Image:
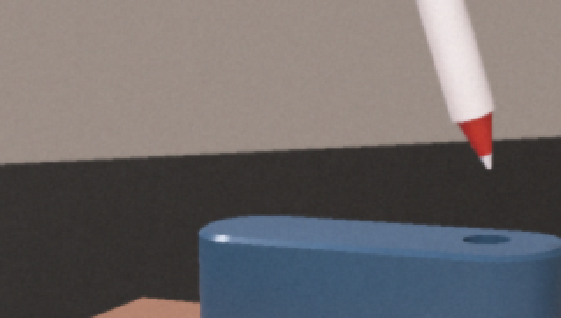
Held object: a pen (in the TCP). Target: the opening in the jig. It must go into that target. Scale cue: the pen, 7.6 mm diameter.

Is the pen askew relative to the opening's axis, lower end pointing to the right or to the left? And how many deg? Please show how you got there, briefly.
Lower end at (489, 167)
20 mm back along its center line: (456, 57)
If it were straight, that would be at (491, 49)
The difference has a component of 34.4 px to the left
At about 6.11 px/mm, that's 34.4 / 6.11 = 5.6 mm
Its upper end leans asin(5.6 / 20) = 16° that way, so its lower end points to the right
Answer: 16° right

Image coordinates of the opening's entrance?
(486, 239)

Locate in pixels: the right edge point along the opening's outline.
(511, 239)

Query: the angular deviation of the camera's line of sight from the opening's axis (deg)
79

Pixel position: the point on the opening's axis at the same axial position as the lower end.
(487, 168)

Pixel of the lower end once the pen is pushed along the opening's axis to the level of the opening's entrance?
(488, 239)
